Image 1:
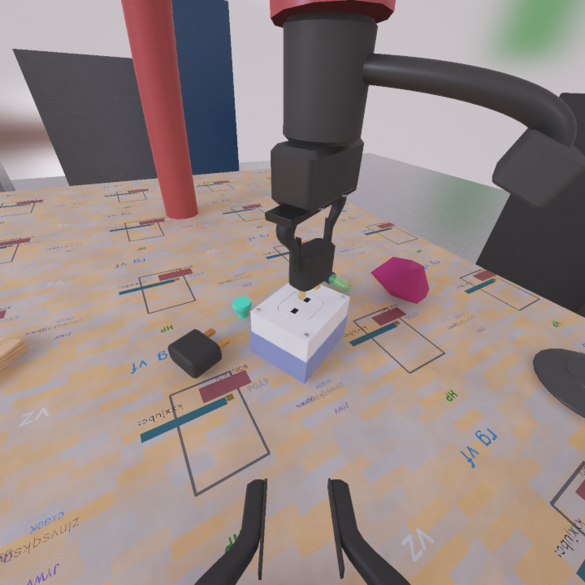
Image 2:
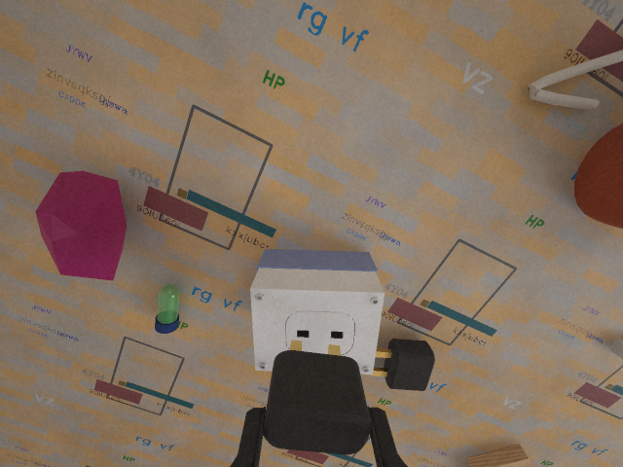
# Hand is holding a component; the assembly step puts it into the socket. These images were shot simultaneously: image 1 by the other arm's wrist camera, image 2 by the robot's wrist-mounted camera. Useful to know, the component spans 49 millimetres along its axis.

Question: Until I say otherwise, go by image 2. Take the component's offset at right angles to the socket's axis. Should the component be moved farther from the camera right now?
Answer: Yes
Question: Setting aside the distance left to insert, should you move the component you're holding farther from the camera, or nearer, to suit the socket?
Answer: Farther
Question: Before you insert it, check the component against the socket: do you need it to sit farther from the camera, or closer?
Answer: Farther
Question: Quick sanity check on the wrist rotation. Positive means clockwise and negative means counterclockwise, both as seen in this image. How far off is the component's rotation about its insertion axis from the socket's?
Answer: 7.2°
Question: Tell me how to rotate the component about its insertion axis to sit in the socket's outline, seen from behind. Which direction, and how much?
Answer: Counterclockwise, 7.2 degrees
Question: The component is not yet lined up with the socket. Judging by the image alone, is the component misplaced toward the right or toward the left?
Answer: Toward the left
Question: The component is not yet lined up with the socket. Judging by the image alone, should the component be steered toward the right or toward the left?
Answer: Toward the right
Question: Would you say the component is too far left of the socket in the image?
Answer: Yes
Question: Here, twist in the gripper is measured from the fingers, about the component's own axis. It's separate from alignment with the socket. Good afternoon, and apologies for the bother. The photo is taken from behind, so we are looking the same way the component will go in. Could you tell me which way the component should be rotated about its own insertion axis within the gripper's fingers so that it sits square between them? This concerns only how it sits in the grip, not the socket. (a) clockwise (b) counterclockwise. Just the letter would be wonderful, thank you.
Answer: b
